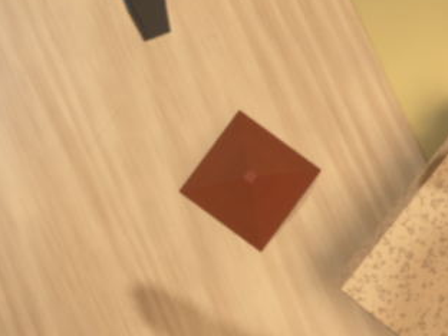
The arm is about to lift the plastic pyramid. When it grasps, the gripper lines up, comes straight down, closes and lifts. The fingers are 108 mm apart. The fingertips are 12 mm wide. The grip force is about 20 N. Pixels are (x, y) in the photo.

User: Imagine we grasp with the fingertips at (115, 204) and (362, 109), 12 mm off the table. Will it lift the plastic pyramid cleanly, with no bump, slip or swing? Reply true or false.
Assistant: false
